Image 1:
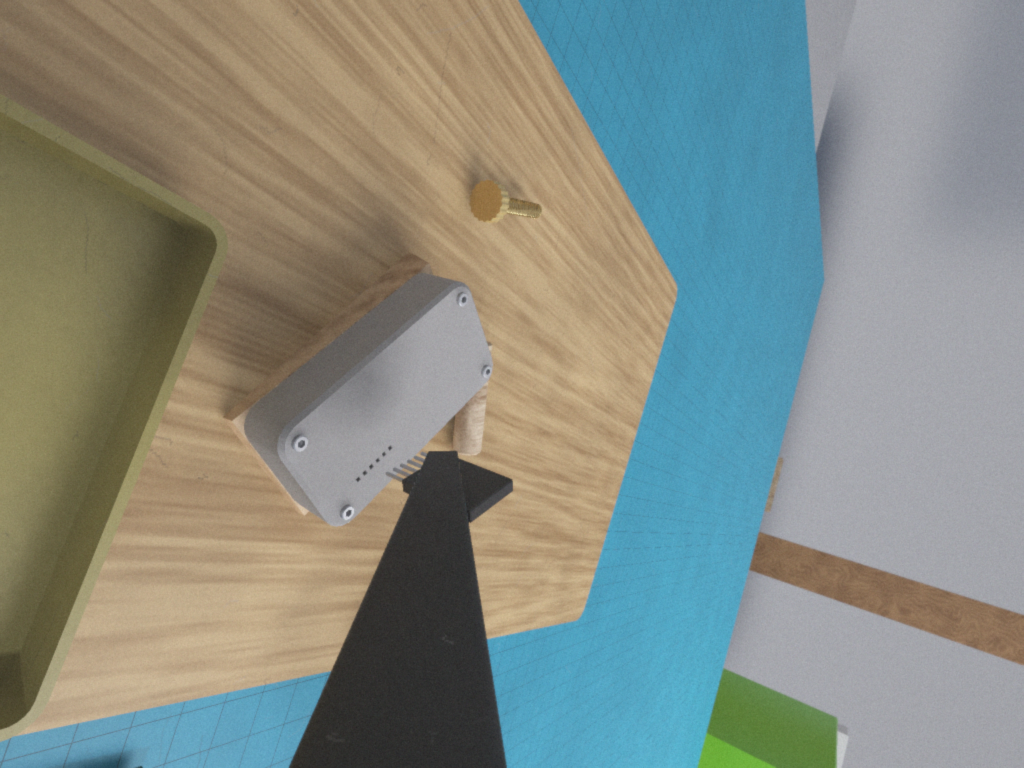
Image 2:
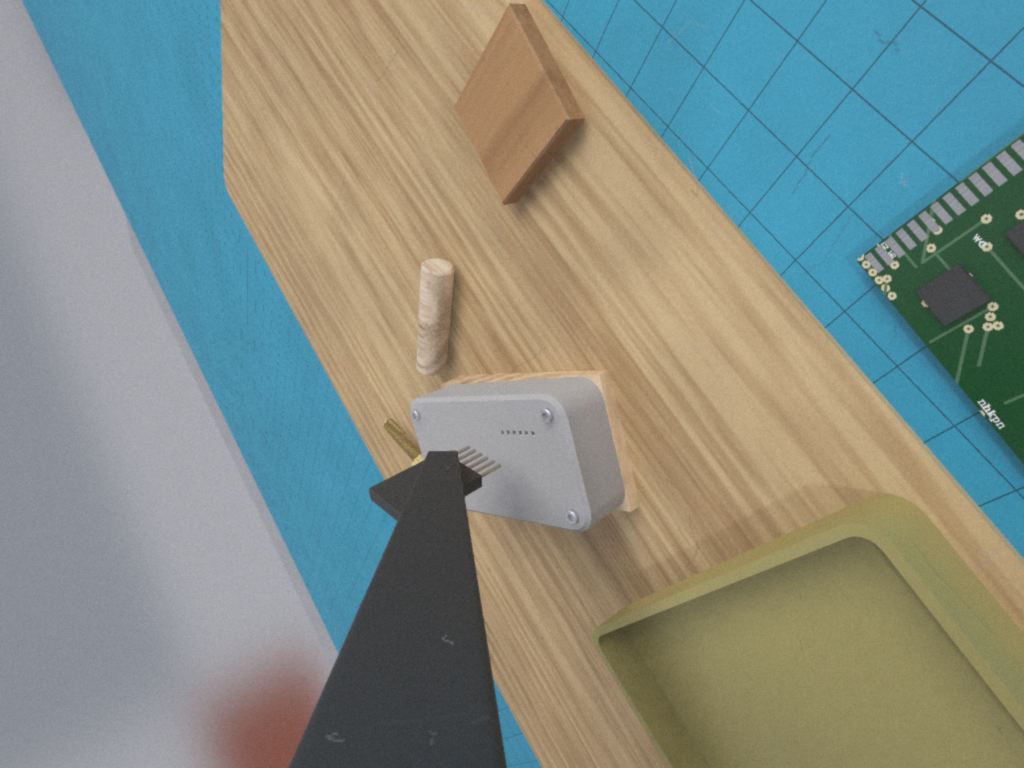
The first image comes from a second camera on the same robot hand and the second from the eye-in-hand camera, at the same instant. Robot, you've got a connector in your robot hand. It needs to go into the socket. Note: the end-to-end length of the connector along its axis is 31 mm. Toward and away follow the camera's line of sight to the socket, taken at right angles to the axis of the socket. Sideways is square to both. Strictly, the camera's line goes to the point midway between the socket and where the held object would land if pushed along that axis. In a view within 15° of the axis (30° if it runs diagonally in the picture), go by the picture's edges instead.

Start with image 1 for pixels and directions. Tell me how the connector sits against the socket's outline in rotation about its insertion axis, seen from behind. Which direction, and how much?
Clockwise, 20.9 degrees
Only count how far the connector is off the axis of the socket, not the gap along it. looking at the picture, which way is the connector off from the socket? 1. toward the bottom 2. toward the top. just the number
2
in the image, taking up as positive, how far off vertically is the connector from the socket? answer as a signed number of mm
+3.8 mm
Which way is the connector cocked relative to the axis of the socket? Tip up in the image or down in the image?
down
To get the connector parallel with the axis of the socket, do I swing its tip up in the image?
yes
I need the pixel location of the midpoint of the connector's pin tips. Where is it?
(404, 462)
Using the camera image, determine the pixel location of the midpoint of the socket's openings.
(374, 463)
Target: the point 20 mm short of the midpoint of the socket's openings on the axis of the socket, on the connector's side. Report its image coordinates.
(423, 489)
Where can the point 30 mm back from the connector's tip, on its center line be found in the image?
(489, 499)
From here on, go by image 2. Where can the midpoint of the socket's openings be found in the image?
(517, 433)
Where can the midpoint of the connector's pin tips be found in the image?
(484, 455)
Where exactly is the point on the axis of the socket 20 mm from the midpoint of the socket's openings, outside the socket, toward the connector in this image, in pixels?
(462, 460)
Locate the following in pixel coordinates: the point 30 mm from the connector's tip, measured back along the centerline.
(391, 506)
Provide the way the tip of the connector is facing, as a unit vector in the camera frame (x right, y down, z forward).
[0.72, -0.34, 0.60]
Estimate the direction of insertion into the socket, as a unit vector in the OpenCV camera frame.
[0.70, -0.30, 0.64]
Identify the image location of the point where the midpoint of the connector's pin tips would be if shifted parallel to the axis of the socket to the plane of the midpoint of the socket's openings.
(512, 441)
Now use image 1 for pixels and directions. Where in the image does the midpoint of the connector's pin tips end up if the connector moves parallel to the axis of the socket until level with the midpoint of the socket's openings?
(378, 449)
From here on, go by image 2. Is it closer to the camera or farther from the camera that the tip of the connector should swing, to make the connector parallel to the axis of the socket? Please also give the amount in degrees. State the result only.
farther, 2.9 degrees
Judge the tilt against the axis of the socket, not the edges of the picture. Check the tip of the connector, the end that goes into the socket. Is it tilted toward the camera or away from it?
Toward the camera
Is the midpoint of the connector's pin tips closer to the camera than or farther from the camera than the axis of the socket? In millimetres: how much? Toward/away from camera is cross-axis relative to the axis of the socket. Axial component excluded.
farther, 3.7 mm
